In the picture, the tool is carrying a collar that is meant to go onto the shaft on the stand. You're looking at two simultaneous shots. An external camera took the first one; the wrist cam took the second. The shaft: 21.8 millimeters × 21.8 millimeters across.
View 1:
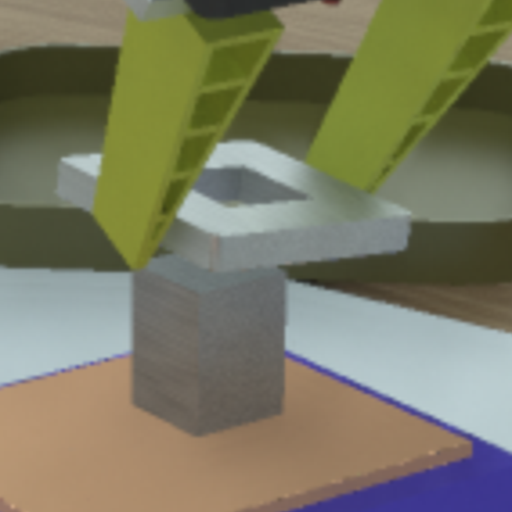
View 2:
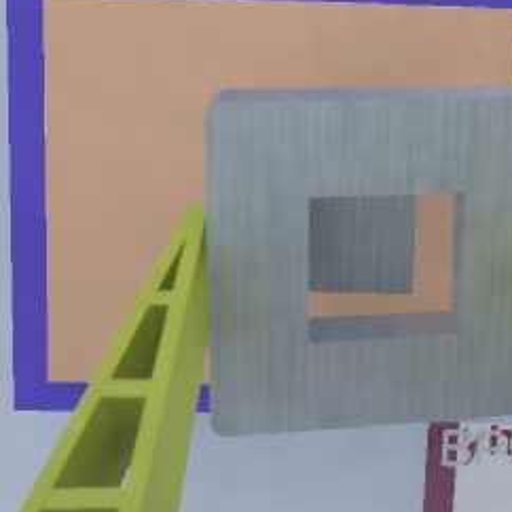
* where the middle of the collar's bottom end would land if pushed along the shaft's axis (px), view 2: (381, 228)
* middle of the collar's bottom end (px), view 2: (381, 247)
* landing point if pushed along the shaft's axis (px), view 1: (229, 261)
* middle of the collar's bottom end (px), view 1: (230, 221)
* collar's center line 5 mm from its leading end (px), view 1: (234, 197)
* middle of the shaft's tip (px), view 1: (209, 267)
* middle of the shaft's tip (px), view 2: (348, 229)
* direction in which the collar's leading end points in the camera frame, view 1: [-0.13, 0.93, 0.34]
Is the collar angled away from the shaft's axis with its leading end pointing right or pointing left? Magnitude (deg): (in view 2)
6.6° left
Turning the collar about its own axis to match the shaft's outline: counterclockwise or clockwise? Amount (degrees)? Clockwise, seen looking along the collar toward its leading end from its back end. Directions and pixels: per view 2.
1.2° clockwise
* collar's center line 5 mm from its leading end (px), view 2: (384, 260)
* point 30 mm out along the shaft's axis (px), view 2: (337, 309)
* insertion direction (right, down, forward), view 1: [-0.01, 0.93, 0.38]
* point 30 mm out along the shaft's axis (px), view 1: (211, 122)
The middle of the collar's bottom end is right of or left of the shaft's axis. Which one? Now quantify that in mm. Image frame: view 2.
5.4 mm right
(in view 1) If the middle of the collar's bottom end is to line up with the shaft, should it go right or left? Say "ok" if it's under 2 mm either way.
left
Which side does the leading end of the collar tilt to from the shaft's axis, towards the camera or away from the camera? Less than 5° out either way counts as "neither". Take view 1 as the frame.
neither
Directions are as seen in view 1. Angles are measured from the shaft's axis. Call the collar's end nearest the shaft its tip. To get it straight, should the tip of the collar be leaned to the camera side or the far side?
Lean it 1.9° to the far side.
